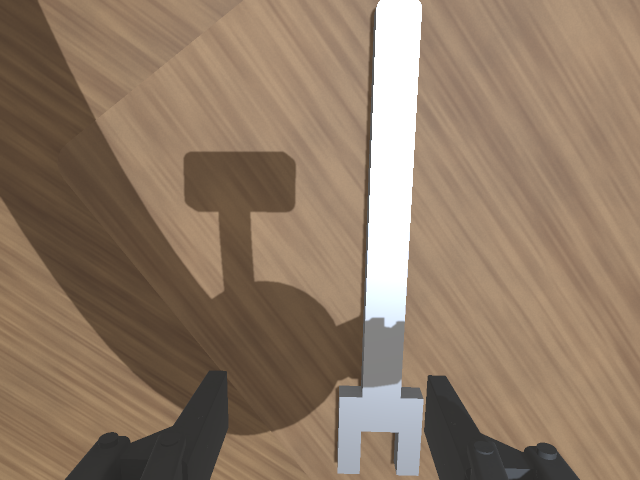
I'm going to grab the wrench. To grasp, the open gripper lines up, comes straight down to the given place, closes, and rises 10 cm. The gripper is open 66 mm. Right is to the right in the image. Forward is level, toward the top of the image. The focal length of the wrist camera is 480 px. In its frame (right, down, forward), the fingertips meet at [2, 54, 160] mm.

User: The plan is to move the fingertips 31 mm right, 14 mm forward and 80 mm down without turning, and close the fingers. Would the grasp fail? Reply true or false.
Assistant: false

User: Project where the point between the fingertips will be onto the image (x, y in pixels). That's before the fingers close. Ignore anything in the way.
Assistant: [391, 288]

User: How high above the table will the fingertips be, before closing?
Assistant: 7 mm

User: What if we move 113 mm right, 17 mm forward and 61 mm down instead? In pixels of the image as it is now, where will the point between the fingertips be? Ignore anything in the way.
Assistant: [582, 297]

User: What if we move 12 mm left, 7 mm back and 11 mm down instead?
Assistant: [292, 401]

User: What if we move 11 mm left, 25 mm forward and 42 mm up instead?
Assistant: [280, 400]

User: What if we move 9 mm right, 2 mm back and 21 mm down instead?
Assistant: [351, 376]

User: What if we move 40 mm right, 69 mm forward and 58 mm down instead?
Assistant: [424, 178]

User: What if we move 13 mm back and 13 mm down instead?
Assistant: [326, 415]

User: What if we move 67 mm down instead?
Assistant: [327, 325]

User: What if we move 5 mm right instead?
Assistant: [341, 402]
